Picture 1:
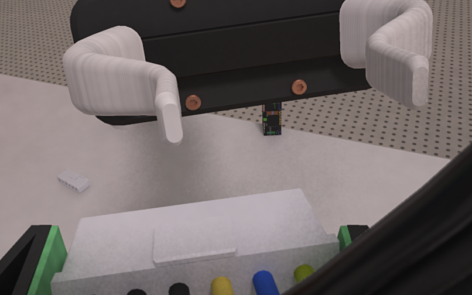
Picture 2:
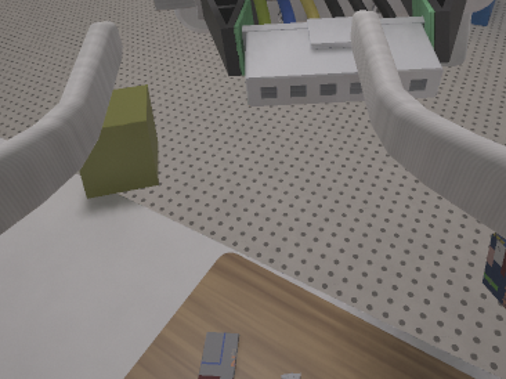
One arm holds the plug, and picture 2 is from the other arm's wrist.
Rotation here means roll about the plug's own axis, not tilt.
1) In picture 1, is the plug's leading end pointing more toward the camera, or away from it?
away
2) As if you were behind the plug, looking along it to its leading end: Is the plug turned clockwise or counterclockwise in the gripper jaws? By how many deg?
6 degrees counterclockwise
